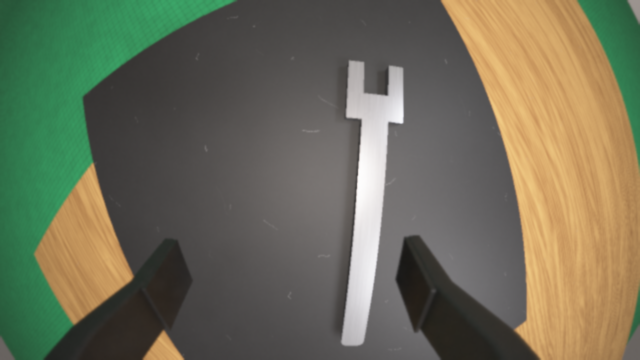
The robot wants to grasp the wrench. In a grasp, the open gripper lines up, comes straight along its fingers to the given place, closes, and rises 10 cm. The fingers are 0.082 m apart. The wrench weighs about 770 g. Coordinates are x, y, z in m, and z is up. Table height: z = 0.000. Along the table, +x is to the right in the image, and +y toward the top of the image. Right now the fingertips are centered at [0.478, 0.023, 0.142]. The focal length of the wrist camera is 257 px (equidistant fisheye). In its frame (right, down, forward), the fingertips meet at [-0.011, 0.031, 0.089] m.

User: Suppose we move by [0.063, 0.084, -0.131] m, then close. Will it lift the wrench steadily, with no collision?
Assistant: No

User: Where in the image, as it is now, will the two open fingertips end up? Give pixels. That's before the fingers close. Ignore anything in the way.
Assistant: [328, 111] and [417, 113]

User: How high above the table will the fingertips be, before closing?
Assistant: 0.011 m

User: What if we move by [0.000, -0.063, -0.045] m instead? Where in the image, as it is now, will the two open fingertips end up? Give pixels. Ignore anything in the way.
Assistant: [234, 327] and [366, 327]

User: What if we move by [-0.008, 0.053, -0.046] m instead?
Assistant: [207, 137] and [358, 131]

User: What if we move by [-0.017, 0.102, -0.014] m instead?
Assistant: [174, 32] and [347, 15]

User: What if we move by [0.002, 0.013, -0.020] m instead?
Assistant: [206, 218] and [390, 214]

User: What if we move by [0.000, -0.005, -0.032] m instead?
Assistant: [214, 249] and [378, 247]

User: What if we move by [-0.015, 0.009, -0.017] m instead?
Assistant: [171, 227] and [353, 227]

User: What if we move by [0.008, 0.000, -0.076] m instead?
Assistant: [250, 221] and [374, 218]

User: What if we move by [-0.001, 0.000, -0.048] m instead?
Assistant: [222, 231] and [369, 229]
